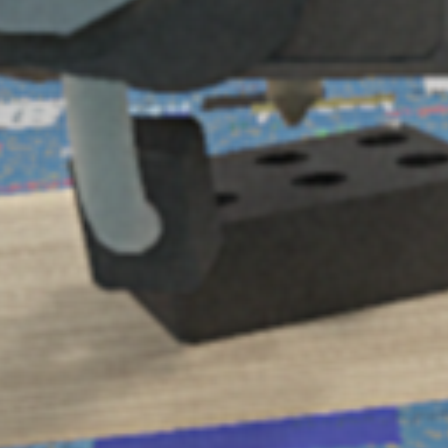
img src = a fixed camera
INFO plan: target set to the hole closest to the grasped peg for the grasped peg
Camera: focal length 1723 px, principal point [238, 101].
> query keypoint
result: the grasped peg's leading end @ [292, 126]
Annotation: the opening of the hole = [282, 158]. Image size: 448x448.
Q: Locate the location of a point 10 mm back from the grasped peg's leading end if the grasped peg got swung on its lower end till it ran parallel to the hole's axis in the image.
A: [289, 94]
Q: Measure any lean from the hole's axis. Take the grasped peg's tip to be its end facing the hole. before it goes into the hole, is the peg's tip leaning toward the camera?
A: yes
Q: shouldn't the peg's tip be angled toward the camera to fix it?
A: no
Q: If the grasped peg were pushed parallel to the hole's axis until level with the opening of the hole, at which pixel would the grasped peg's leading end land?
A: [294, 158]
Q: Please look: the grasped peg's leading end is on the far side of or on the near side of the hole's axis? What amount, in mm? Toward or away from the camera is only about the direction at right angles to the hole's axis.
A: Hard to tell from this view: somewhere between 10 mm to the near side and 8 mm to the far side. I'd look again from closer, or from another side.
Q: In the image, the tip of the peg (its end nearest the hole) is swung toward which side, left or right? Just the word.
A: left
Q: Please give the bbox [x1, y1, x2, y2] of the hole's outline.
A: [254, 151, 310, 166]
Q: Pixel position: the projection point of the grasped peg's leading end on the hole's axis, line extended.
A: [279, 127]
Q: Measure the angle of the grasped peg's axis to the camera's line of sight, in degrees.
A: 84°
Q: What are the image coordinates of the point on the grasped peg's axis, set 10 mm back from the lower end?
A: [293, 93]
